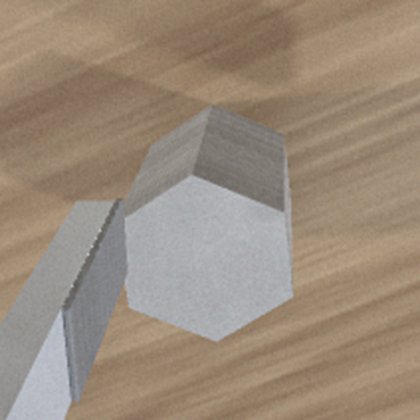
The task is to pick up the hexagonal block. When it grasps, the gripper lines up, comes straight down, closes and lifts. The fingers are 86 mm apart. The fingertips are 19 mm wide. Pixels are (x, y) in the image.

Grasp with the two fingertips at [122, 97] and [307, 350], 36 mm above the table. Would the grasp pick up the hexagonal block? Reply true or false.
true
